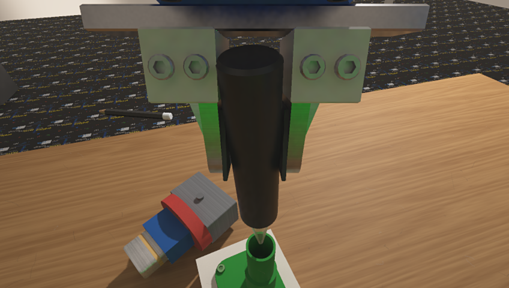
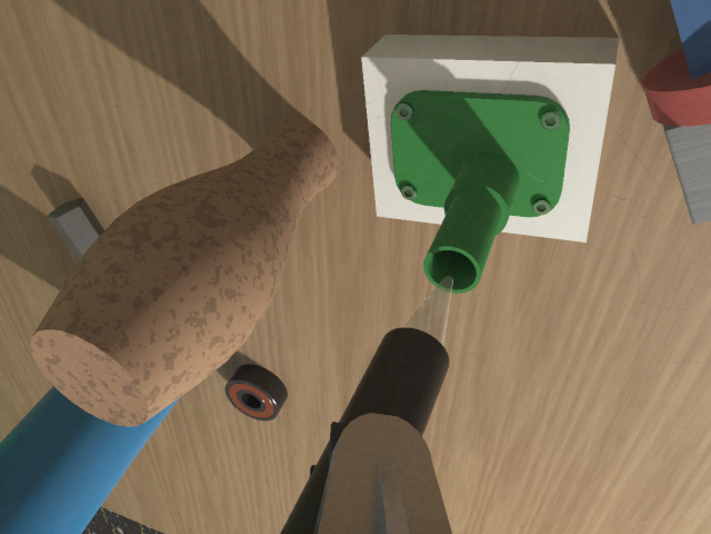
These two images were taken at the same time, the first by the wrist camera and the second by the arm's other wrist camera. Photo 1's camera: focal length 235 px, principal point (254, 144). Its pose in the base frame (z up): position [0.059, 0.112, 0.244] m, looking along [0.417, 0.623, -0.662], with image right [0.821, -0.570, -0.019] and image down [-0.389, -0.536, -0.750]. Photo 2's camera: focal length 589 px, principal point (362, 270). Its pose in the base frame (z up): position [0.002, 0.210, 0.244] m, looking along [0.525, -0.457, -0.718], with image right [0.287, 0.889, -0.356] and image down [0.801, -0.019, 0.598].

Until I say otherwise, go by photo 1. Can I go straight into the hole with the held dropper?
Yes. It's lined up and straight, so slide it straight in.
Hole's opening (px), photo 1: (260, 245)
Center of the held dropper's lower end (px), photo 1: (260, 241)
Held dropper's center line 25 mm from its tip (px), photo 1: (259, 216)
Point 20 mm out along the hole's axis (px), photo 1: (260, 226)
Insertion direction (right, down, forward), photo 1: [0.02, 0.75, 0.66]
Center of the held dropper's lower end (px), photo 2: (448, 279)
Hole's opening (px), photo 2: (451, 270)
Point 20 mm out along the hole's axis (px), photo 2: (431, 319)
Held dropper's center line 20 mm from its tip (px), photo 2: (426, 328)
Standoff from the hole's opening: 0.4 cm
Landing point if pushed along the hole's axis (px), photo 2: (452, 270)
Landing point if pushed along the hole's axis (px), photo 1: (260, 245)
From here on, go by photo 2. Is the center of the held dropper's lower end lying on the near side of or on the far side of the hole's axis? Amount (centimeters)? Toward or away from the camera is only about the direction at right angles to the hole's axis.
0.0 cm
